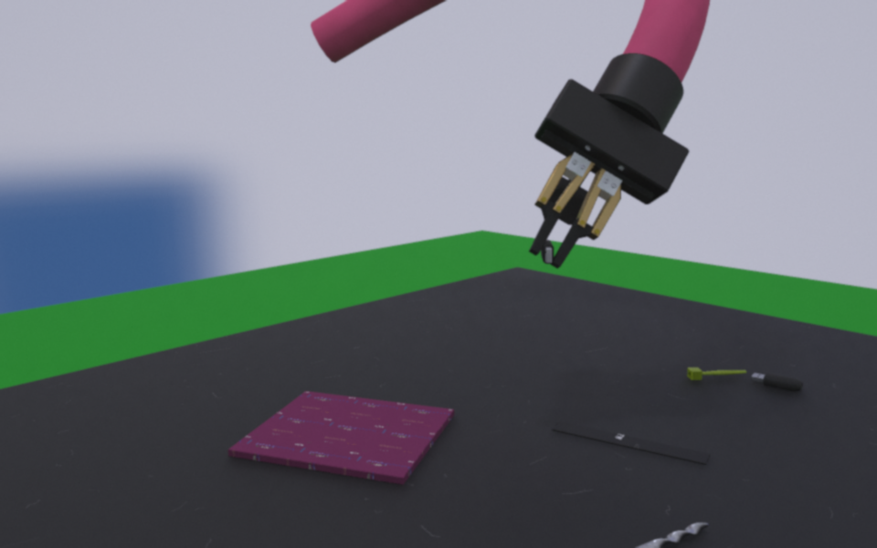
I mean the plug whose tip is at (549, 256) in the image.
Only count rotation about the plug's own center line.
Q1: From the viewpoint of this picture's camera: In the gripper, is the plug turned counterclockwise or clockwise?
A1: Counterclockwise

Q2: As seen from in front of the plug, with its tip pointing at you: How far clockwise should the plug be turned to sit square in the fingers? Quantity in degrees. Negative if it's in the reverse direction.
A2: 31
